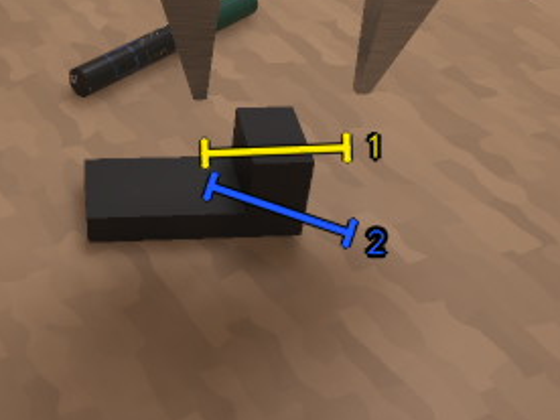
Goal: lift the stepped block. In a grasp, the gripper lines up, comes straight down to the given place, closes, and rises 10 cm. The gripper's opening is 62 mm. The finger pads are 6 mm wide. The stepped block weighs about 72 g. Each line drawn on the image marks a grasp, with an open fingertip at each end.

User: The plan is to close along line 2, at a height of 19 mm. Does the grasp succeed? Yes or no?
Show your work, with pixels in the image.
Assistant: Open fingertips: [210, 186] and [349, 233]
Way in: clear.
The fingers overlap it by 20 mm from their tips.
They meet a corner or a slope.
That's too steep for friction to hold.
Answer: No
